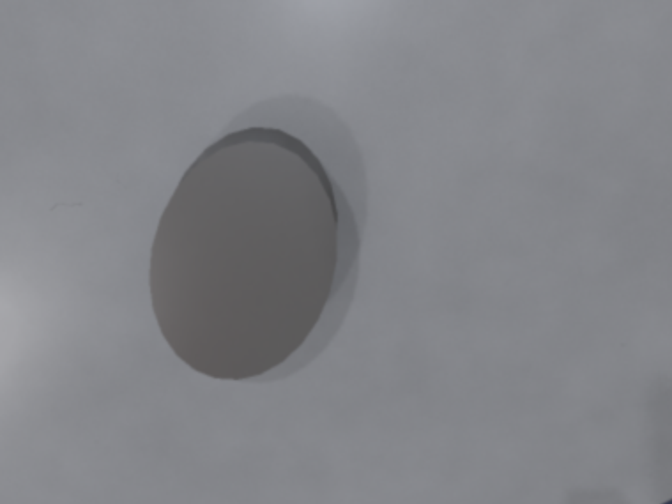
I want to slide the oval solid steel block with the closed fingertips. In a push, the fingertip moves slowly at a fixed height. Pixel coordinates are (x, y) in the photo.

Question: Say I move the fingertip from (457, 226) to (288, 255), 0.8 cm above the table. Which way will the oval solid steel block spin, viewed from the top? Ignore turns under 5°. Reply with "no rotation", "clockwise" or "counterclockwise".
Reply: no rotation
